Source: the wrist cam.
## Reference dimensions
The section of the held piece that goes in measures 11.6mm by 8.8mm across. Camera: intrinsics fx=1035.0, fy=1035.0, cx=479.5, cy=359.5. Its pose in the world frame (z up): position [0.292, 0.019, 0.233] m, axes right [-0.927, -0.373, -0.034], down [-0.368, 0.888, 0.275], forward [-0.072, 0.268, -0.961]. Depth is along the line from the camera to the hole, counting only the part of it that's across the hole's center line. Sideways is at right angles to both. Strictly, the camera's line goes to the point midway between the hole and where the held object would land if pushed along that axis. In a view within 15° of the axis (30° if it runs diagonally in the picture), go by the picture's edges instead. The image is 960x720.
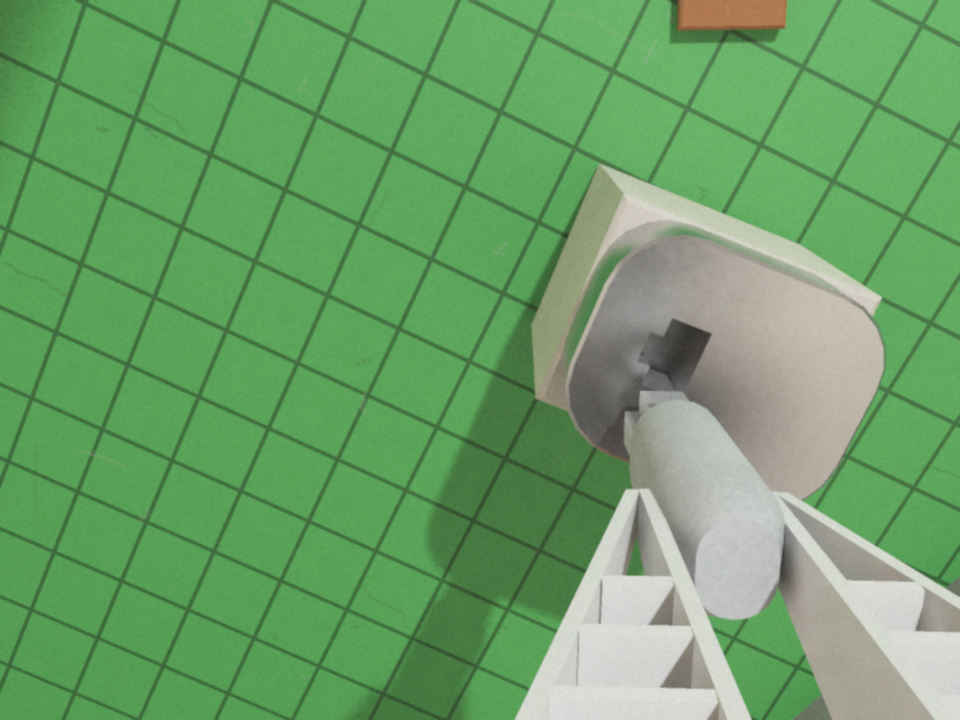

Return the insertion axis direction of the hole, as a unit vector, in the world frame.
[0.00, 0.00, -1.00]

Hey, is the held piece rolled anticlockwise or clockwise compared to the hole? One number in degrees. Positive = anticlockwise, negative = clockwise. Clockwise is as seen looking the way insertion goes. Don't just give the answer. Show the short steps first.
Across its tip, its midline runs from (631, 426) to (687, 427)
Matched to the hole, that would run from (633, 416) to (684, 436)
So it's rolled about 21° anticlockwise
Answer: +21

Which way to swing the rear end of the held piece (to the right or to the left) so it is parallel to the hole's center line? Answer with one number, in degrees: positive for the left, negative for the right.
+2

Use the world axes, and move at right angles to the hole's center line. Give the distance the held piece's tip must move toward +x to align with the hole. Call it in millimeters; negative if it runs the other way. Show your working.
Move to the right ≈ 6.8 mm, along [-0.67, -0.74, 0.00]
Move away from the viewer ≈ -7.4 mm, along [-0.74, 0.67, 0.00]
x: 6.8 × -0.67 + -7.4 × -0.74 = 0.9 mm
Answer: +0.9

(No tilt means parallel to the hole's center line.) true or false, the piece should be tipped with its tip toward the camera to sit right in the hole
true

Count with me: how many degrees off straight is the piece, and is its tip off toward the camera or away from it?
3 degrees, away from the camera.

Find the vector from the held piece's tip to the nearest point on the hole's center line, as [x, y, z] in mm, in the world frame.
[0.9, -10.0, 0.0]

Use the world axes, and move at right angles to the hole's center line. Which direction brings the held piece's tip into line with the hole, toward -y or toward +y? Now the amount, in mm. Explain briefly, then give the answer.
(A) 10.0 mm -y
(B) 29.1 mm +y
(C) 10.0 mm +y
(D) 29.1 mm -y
Move to the right ≈ 6.8 mm, along [-0.67, -0.74, 0.00]
Move away from the viewer ≈ -7.4 mm, along [-0.74, 0.67, 0.00]
y: 6.8 × -0.74 + -7.4 × 0.67 = -10.0 mm
Answer: A

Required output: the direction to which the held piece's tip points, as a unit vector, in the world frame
[-0.01, 0.06, -1.00]

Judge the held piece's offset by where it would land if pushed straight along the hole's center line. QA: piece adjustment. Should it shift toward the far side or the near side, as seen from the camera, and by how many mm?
Near side, 7.4 mm

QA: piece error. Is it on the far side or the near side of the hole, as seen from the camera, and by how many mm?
Far side, 7.4 mm

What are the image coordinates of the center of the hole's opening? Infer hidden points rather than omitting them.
(676, 359)

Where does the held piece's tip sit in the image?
(659, 426)

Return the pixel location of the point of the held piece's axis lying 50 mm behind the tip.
(728, 552)

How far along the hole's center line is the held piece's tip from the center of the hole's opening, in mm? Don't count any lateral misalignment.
4.9 mm

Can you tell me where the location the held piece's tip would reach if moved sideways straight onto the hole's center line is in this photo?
(681, 368)

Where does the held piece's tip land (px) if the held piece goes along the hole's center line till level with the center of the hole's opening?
(655, 416)
